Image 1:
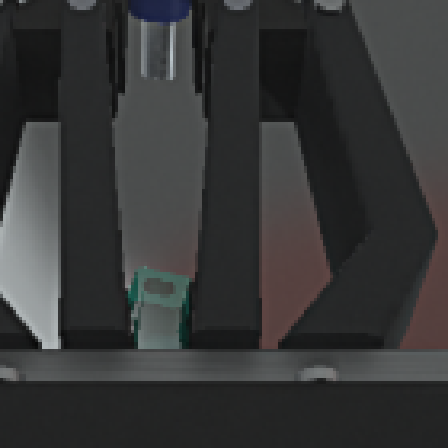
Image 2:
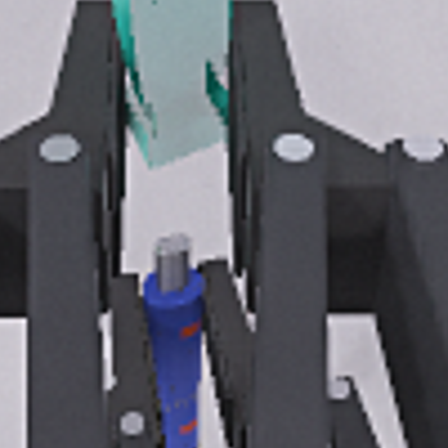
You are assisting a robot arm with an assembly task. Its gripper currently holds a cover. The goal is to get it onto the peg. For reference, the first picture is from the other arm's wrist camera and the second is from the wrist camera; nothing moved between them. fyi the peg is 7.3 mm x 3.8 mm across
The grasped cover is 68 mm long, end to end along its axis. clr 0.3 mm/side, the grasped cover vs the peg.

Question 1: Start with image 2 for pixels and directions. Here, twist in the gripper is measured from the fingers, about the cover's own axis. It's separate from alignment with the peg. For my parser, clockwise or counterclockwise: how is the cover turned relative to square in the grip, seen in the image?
counterclockwise
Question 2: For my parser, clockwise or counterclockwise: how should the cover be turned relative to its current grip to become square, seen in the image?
clockwise
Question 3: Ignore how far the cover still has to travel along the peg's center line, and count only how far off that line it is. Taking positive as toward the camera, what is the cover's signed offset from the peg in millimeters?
+12 mm
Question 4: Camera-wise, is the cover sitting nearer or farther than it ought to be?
nearer
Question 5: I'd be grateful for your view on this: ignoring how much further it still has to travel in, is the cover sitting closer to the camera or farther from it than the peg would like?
closer
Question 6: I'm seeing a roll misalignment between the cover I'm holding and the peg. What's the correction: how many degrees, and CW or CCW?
8° CW
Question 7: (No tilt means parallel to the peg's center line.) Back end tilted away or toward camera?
toward
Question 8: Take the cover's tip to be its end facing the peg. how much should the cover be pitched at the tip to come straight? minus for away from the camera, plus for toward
+4°
